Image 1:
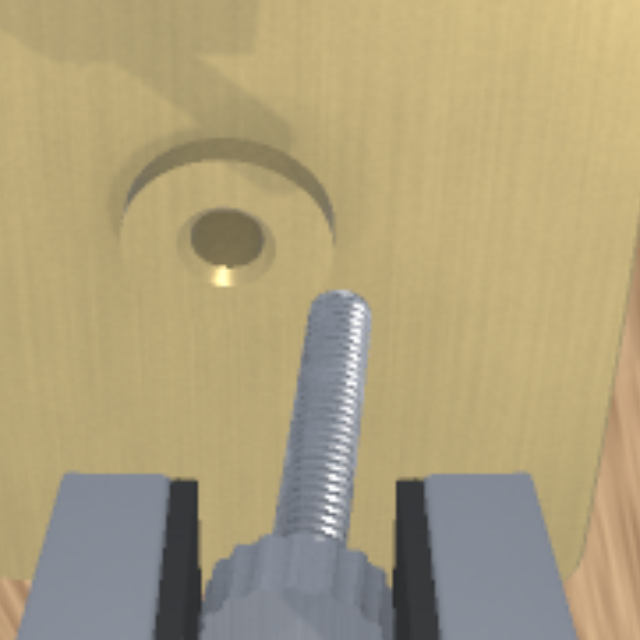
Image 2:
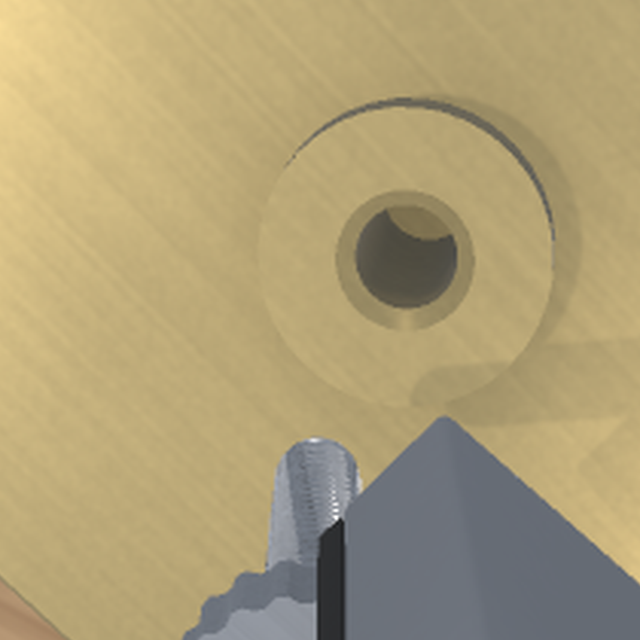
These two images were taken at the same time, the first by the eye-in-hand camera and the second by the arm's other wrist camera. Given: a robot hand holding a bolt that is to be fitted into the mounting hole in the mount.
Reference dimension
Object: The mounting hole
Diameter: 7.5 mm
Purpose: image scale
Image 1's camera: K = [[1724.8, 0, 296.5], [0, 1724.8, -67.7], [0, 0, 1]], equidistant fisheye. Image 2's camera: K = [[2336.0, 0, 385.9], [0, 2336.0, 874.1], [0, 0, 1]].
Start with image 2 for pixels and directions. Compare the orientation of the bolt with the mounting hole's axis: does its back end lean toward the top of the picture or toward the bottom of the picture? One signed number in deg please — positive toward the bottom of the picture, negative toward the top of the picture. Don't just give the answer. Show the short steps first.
Tip at (317, 477)
30 mm back along its center line: (308, 637)
If it were straight, that would be at (261, 633)
The difference has a component of 3.6 px toward the bottom of the picture
At about 16.19 px/mm, that's 3.6 / 16.19 = 0.2 mm
Its back end leans asin(0.2 / 30) = 0° that way
Answer: 0
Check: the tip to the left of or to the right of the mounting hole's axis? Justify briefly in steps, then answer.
Tip at (317, 477), mounting hole at (405, 261)
Gap along the axis ≈ 15.1 mm
Pushed straight in, it lands at (340, 416)
Its miss has a component of 65.6 px left
Scale that way ≈ 13.48 px/mm
Offset = 65.6 / 13.48 = 4.9 mm
Answer: left
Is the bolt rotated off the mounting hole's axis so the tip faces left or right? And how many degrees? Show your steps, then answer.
Tip at (317, 477)
30 mm back along its center line: (308, 637)
If it were straight, that would be at (261, 633)
The difference has a component of 46.5 px right
At about 17.15 px/mm, that's 46.5 / 17.15 = 2.7 mm
Its back end leans asin(2.7 / 30) = 5° that way, so its tip points left
Answer: 5° left
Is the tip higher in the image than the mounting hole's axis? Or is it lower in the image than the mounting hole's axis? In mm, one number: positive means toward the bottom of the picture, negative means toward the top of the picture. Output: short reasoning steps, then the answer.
Tip at (317, 477), mounting hole at (405, 261)
Gap along the axis ≈ 15.1 mm
Pushed straight in, it lands at (340, 416)
Its miss has a component of 156.7 px toward the bottom of the picture
Scale that way ≈ 13.47 px/mm
Offset = 156.7 / 13.47 = 11.6 mm
Answer: 11.6
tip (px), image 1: (340, 313)
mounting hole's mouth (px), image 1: (226, 247)
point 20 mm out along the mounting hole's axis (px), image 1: (209, 381)
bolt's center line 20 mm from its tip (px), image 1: (321, 456)
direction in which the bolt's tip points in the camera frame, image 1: [0.10, -0.40, 0.91]
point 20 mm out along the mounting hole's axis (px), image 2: (381, 328)
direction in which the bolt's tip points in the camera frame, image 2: [-0.01, -0.46, 0.89]
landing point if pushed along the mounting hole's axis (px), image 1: (344, 214)
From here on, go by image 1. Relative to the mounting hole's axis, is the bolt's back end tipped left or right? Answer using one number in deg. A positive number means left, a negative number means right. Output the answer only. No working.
4
